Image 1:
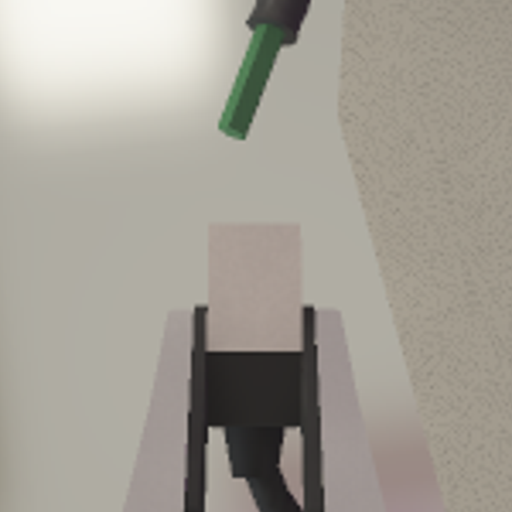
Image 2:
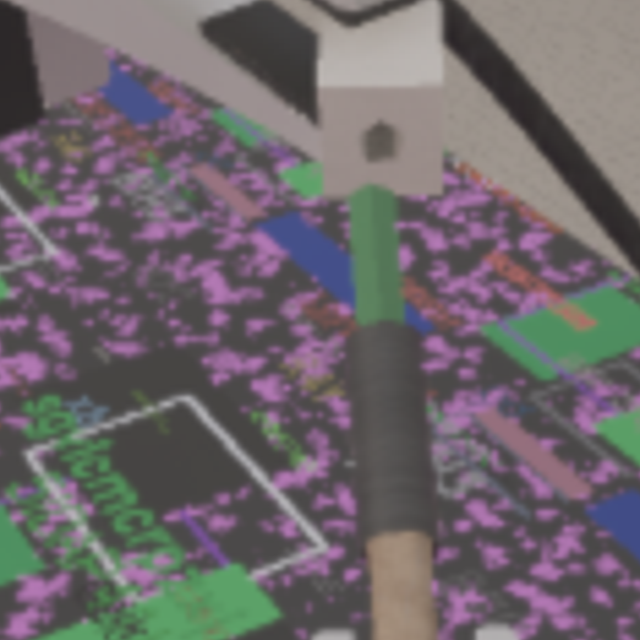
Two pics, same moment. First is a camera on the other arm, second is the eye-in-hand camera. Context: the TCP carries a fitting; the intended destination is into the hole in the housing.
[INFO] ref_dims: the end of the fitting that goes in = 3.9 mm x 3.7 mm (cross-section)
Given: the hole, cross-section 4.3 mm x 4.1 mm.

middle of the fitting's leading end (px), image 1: (232, 133)
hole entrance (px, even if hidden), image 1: (254, 232)
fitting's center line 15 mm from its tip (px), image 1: (274, 25)
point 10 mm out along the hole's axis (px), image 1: (254, 152)
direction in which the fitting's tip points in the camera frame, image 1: [-0.34, 0.93, -0.12]
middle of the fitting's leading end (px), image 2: (371, 196)
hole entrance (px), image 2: (381, 143)
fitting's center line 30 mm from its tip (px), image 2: (397, 521)
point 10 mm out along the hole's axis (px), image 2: (382, 208)
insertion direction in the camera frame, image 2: [0.00, -0.77, 0.63]
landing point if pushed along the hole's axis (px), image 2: (371, 116)
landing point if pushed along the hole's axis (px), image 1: (232, 231)
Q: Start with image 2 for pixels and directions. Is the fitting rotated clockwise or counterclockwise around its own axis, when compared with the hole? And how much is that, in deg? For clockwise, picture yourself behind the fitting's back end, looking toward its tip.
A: Hard to tell from this view: somewhere between 5.0 degrees clockwise and 24.0 degrees counterclockwise. A closer look or another angle would help.
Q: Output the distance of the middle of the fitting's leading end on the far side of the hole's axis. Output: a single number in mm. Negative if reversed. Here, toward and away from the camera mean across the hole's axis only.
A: -3
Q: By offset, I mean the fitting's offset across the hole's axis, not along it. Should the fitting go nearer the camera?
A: No
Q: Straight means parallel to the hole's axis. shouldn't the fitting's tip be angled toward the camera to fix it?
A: no
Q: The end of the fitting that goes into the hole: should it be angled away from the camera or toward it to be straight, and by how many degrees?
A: Away from the camera, 20.1°
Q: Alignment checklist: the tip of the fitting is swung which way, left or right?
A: left
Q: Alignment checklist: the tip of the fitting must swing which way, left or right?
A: right
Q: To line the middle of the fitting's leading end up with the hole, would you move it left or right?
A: right
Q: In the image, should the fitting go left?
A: No
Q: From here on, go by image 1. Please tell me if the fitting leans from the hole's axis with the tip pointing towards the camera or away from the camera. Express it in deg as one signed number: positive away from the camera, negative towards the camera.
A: -3.2
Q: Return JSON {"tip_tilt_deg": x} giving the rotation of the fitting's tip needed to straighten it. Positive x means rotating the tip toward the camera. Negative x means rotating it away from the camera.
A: {"tip_tilt_deg": -3.2}
